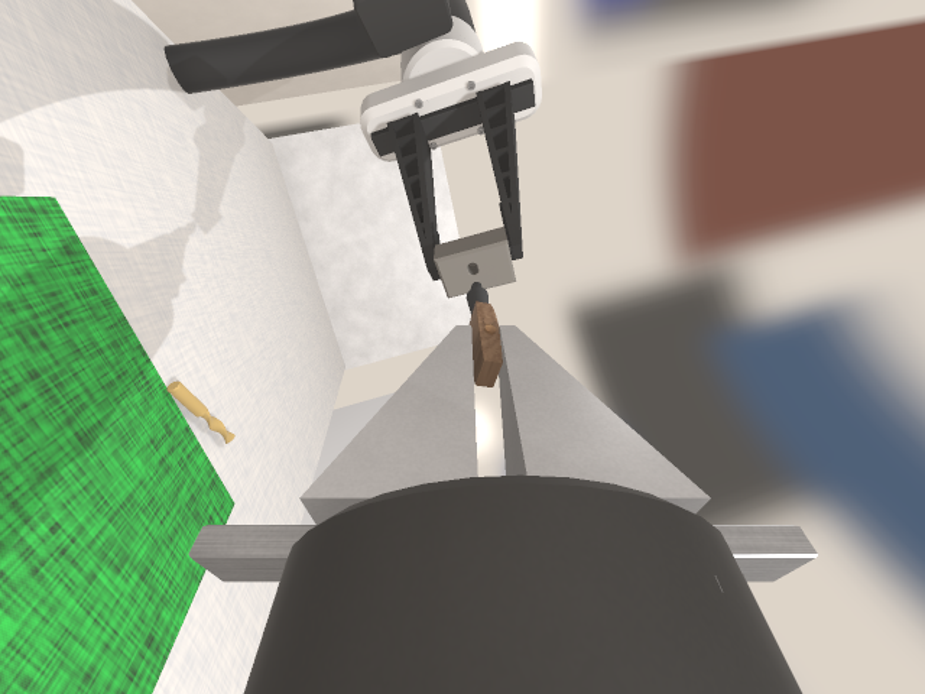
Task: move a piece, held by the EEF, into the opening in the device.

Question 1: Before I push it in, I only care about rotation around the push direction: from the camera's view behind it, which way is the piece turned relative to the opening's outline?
Clockwise
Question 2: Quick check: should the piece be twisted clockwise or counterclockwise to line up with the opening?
counterclockwise
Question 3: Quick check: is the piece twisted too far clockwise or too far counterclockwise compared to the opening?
clockwise
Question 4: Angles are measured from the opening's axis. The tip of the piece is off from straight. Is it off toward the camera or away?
away
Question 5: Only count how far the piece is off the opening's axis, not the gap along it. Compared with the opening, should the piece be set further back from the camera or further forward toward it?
Further back
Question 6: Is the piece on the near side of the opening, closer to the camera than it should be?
Yes
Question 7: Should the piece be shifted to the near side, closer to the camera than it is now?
No
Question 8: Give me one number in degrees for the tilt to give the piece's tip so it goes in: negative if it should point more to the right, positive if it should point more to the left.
-2°
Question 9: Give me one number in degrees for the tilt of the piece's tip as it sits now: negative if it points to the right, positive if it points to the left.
+2°
